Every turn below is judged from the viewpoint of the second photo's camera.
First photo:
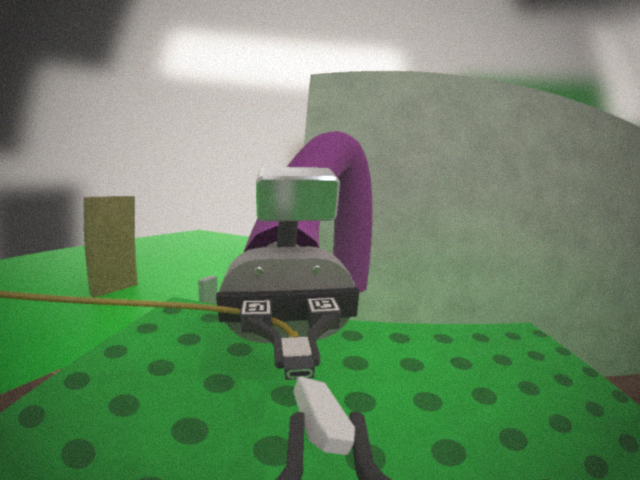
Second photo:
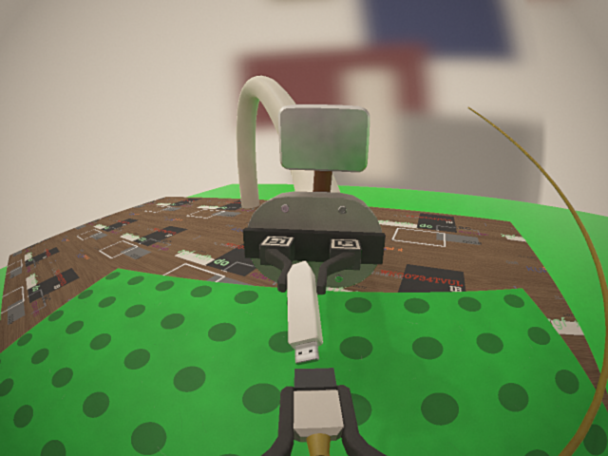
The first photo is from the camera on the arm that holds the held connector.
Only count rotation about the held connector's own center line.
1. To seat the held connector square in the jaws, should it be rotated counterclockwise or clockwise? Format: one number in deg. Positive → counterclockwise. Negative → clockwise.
-19
